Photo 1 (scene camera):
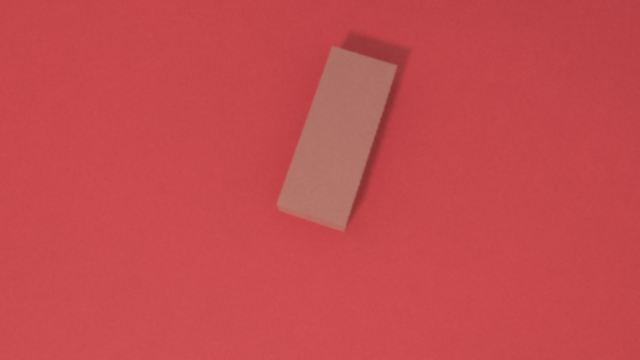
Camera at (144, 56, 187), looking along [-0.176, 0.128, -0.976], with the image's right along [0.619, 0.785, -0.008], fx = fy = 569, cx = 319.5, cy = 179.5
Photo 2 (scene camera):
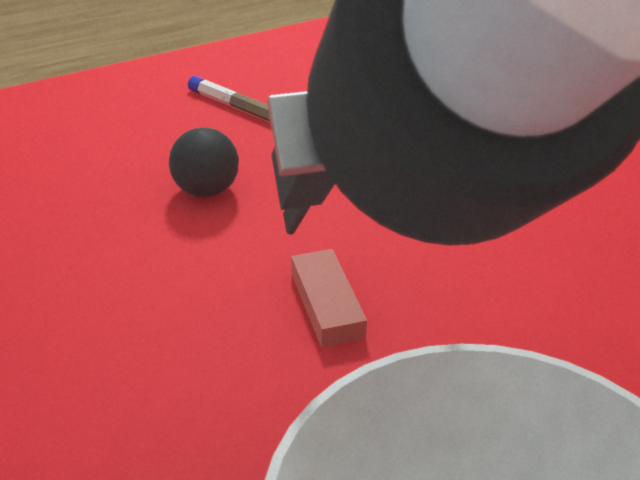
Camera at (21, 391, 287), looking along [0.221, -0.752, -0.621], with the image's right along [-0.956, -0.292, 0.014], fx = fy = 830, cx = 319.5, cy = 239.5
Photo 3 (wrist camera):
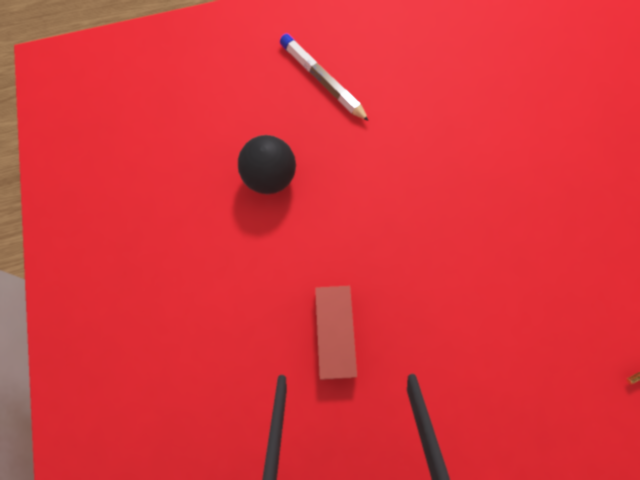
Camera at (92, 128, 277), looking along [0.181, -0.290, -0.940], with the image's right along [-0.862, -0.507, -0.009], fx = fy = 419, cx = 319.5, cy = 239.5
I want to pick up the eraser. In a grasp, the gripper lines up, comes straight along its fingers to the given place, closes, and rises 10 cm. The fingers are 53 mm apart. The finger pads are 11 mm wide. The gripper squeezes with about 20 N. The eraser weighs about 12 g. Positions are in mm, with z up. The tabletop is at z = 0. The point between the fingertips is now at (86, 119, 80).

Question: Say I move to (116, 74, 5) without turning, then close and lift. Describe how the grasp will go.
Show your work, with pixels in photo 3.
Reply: Open fingertips: (293, 298) and (374, 297)
Their height above the table: 5 mm
Way in: clear.
The fingers overlap it by 13 mm from their tips.
Width at the pads: 22 mm
Once gripped, the pads press on it head-on.
Weight: about 12 g
Center of mass: (335, 331)
The pads can hold that.
Answer: It's held firmly, and lifts cleanly.
